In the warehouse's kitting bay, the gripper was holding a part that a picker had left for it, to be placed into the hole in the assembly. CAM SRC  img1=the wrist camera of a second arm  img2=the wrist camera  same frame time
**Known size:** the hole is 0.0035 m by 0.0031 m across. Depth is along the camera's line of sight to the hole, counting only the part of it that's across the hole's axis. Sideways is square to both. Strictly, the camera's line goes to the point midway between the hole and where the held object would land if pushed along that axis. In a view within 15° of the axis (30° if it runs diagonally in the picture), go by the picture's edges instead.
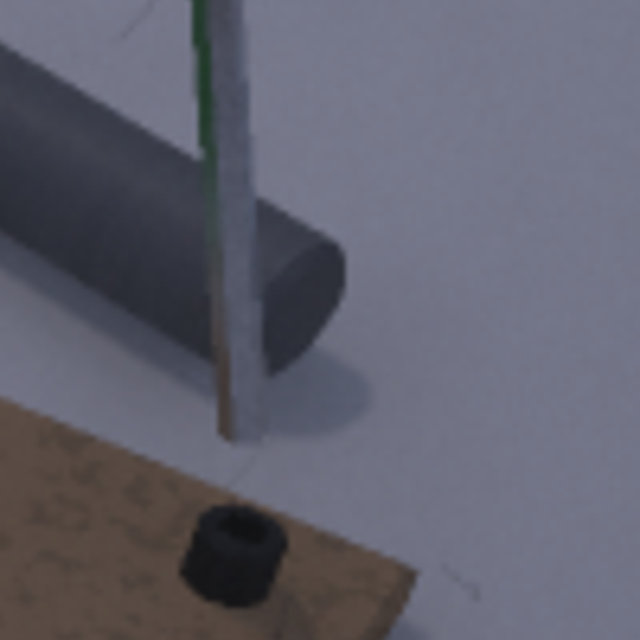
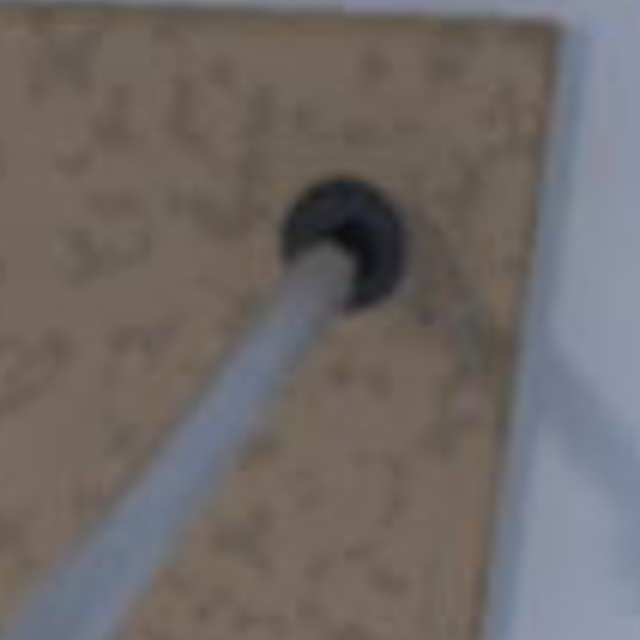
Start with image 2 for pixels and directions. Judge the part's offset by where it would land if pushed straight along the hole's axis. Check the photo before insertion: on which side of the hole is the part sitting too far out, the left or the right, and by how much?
The left, 2 mm
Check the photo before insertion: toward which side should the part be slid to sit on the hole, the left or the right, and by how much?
The right, 2 mm
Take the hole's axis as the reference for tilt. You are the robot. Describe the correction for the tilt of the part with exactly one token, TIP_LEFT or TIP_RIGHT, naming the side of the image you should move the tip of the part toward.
TIP_LEFT
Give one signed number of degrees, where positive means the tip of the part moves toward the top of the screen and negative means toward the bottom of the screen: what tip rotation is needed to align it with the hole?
-4
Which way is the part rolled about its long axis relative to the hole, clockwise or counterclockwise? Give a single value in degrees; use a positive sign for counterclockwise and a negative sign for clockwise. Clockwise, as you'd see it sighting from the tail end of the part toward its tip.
0
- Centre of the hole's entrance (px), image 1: (244, 528)
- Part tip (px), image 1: (243, 434)
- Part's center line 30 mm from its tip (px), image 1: (221, 66)
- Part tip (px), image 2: (324, 274)
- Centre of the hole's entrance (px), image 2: (349, 253)
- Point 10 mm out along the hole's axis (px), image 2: (376, 287)
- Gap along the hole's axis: 0.007 m
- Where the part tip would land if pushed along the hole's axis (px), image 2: (307, 249)
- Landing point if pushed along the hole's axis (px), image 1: (214, 514)
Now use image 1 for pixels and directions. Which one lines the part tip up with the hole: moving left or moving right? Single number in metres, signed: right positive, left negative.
0.002
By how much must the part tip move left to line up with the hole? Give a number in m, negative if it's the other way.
-0.002
